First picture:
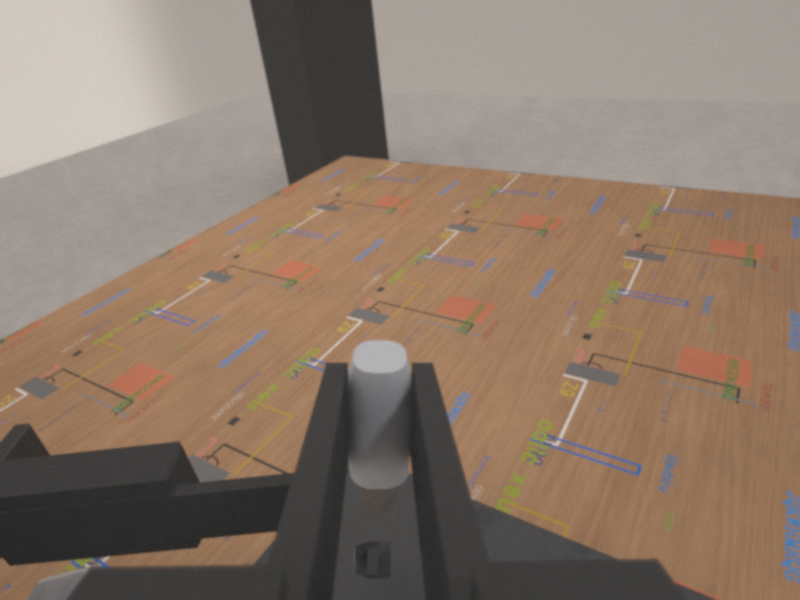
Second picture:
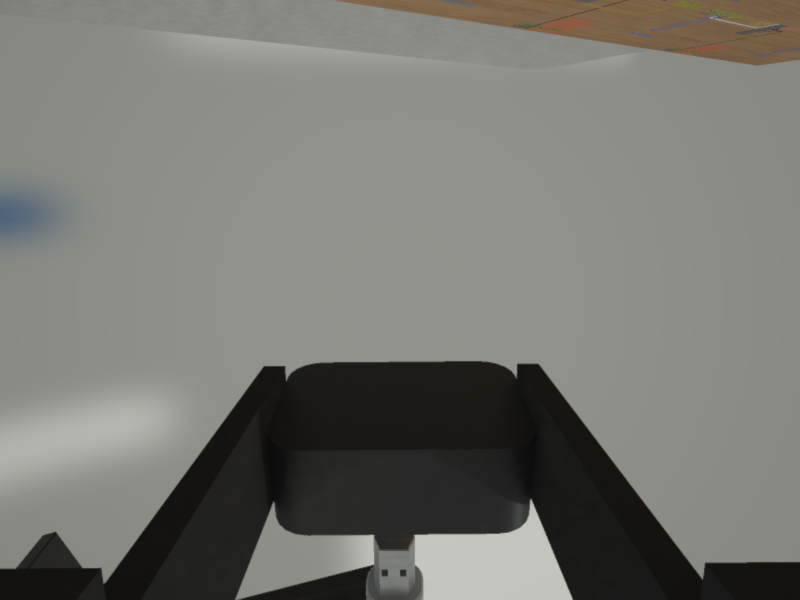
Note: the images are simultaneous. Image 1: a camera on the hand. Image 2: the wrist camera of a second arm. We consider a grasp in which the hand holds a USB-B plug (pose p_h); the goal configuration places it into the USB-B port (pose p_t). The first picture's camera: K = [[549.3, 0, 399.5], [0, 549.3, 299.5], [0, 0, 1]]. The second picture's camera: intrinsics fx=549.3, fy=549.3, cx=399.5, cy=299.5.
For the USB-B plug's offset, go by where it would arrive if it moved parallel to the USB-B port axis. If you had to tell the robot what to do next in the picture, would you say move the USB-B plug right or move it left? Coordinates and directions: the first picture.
I'd say move it left.
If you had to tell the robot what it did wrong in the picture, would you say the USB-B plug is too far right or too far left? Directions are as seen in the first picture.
I'd say it's too far right.
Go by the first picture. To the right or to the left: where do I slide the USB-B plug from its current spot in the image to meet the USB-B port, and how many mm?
To the left, 1.9 mm
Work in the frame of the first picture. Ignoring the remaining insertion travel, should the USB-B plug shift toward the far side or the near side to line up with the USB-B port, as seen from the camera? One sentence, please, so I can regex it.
It should shift toward the near side.
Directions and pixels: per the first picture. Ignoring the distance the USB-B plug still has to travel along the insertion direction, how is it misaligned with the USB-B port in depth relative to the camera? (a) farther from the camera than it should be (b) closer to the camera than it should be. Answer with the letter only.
a
